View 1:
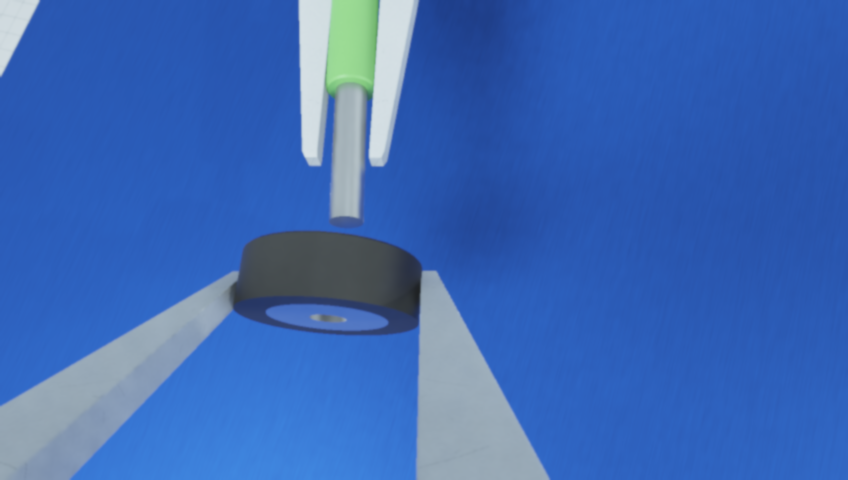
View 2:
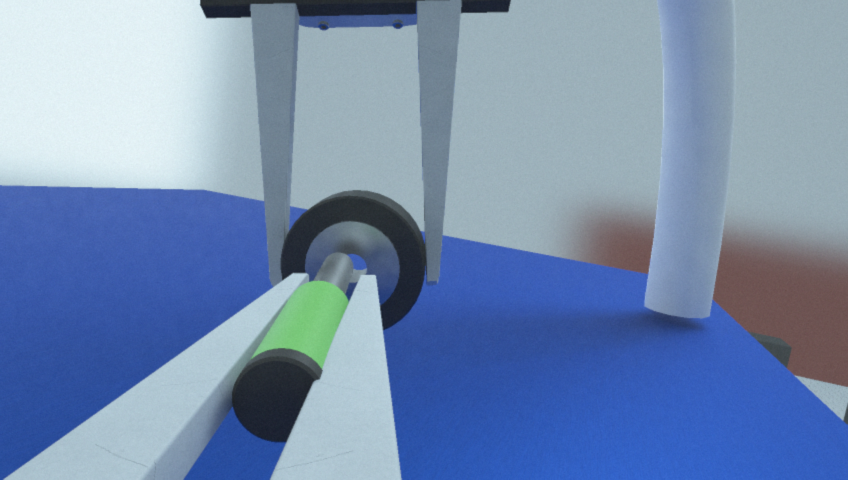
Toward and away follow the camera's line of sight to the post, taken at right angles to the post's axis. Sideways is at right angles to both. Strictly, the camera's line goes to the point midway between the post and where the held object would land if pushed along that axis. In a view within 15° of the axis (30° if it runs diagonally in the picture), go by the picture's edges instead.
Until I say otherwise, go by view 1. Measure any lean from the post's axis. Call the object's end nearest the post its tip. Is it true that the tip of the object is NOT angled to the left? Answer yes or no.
yes
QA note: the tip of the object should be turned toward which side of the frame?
Left
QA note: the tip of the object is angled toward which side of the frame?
Right
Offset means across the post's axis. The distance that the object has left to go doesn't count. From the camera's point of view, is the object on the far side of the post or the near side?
The far side
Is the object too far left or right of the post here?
left
